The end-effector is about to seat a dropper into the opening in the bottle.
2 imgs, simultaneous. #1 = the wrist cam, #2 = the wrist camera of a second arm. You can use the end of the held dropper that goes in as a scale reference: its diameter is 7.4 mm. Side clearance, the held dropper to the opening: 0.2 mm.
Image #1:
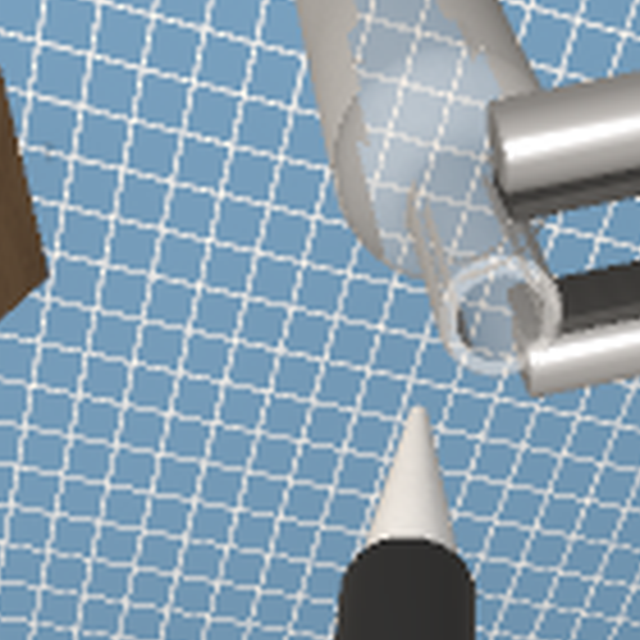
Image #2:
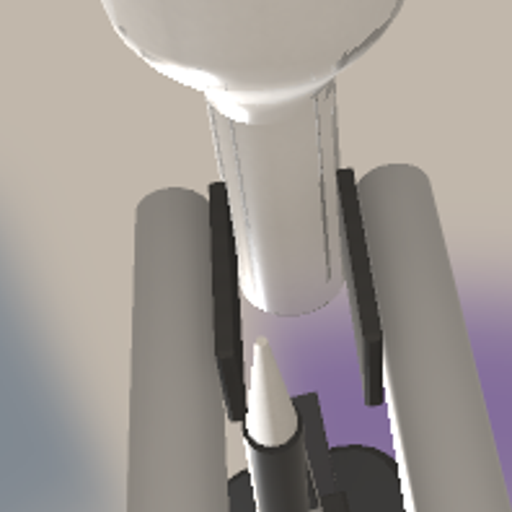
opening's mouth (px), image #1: (500, 319)
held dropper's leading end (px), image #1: (418, 414)
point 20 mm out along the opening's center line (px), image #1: (536, 424)
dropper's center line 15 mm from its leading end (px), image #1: (412, 511)
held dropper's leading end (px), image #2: (261, 341)
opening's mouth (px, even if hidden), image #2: (292, 273)
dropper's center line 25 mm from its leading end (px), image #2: (271, 421)
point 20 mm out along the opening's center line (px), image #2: (305, 381)
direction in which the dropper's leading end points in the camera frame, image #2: [-0.02, -0.58, -0.81]
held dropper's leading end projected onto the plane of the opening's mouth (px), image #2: (239, 211)
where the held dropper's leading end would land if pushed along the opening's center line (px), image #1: (387, 285)
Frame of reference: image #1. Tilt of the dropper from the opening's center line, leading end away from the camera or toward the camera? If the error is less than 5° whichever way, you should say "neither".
neither
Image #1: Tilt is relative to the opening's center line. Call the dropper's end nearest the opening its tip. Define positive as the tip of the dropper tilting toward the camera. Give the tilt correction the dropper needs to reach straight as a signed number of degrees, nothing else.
2.6
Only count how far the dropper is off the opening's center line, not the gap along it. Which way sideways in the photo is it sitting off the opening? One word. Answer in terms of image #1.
left
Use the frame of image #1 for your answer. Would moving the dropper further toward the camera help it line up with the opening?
No
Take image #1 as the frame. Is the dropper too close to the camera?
Yes.
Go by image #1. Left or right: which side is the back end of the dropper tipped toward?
Left
